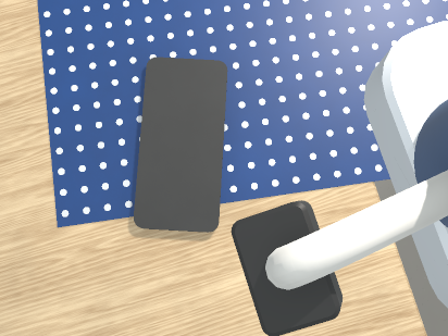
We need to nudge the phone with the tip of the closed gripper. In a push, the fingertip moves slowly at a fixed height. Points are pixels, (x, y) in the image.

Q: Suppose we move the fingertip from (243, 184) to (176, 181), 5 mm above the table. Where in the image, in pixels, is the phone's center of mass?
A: (182, 142)

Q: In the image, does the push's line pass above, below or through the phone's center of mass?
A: Below it

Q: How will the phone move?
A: It slides, and turns clockwise by about 25° (seen from above).
